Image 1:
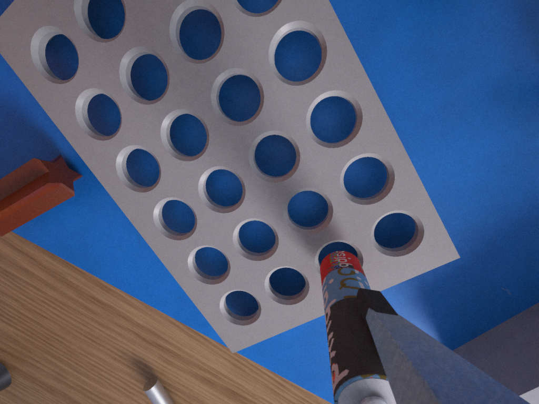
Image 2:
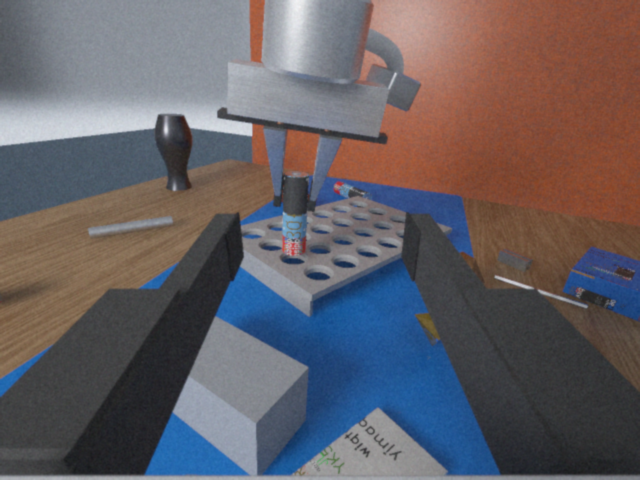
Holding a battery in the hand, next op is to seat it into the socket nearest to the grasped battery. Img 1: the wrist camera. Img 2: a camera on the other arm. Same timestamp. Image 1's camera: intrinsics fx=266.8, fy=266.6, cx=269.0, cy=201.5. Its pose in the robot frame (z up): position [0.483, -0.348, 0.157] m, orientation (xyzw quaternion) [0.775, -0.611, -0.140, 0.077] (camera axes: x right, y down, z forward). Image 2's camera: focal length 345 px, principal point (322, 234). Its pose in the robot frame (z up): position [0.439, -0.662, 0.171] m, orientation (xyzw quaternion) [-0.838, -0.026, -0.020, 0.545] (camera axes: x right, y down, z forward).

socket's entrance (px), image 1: (338, 261)
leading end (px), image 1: (340, 268)
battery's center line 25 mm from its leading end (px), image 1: (347, 299)
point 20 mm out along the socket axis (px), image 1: (343, 282)
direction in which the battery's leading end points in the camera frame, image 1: [0.12, -0.29, 0.95]
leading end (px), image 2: (293, 250)
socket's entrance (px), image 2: (293, 257)
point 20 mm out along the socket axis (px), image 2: (294, 237)
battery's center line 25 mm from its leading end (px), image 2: (294, 224)
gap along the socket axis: 7.3 mm
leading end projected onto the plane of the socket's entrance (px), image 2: (293, 257)
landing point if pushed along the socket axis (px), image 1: (338, 261)
